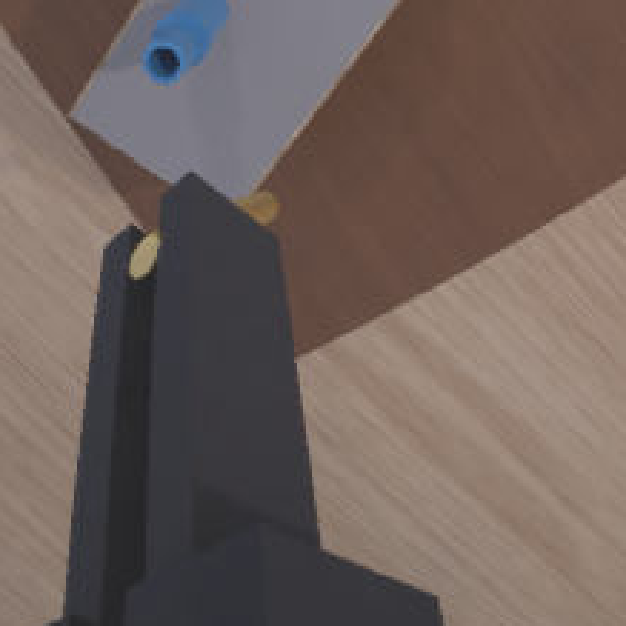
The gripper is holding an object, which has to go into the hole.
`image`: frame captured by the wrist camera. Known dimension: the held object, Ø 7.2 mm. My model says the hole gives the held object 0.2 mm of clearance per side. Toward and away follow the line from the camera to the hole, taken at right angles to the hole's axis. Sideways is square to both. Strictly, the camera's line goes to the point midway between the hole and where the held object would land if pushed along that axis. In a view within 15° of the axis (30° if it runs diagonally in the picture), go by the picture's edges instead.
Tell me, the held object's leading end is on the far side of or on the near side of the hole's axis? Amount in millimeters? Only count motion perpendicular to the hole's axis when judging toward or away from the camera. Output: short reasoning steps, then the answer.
Leading end at [263, 206], hole at [163, 62]
Gap along the axis ≈ 9.8 mm
Pushed straight in, it lands at [267, 188]
Its miss has a component of 72.9 px to the far side
Scale that way ≈ 3.99 px/mm
Offset = 72.9 / 3.99 = 18.3 mm
Answer: 18.3 mm to the far side
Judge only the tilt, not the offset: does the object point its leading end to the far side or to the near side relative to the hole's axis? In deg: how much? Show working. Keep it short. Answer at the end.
Leading end at [263, 206]
50 mm back along its center line: [195, 235]
If it were straight, that would be at [234, 333]
The difference has a component of 63.8 px to the near side
At about 4.95 px/mm, that's 63.8 / 4.95 = 12.9 mm
Its back end leans asin(12.9 / 50) = 15° that way, so its leading end points to the far side
Answer: 15 degrees to the far side
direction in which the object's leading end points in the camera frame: [0.25, 0.01, 0.97]
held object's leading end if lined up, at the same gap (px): [153, 75]
